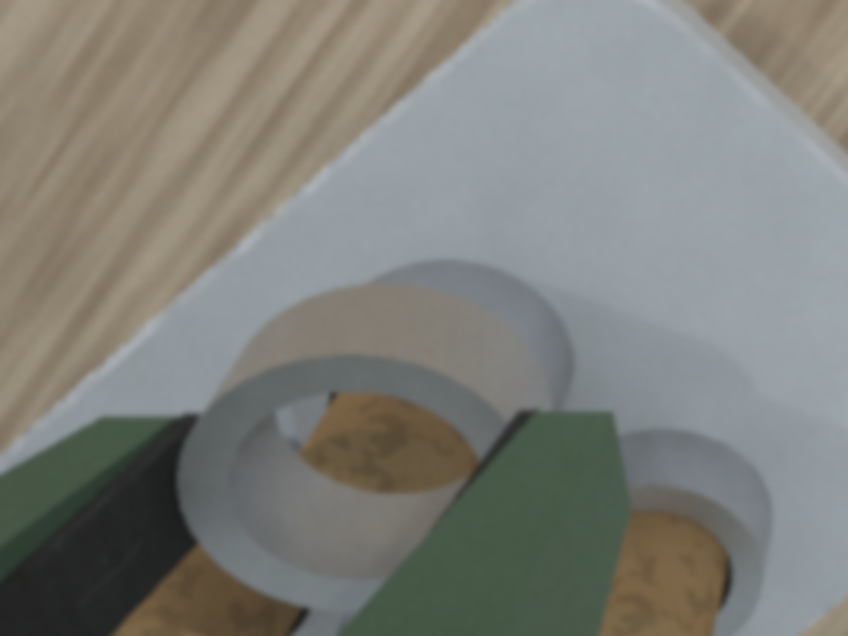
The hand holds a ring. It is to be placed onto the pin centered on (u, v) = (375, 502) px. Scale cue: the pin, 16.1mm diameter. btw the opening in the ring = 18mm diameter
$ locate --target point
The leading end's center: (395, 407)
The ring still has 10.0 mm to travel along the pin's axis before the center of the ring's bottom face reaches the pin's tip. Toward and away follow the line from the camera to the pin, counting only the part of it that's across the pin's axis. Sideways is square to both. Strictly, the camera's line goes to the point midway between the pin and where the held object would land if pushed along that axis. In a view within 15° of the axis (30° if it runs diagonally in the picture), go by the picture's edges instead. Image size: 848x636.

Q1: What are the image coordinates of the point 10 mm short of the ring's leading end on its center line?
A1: (361, 483)
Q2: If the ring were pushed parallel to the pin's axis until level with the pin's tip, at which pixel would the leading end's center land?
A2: (432, 344)
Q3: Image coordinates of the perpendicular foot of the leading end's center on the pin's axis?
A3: (335, 573)
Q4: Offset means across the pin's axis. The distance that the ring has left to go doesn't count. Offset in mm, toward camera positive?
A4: 17.8 mm
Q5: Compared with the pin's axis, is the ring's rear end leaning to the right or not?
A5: Yes
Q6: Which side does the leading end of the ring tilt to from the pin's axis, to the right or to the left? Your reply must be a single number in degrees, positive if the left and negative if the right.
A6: 4
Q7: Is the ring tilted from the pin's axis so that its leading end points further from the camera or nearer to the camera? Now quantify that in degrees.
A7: 0 degrees
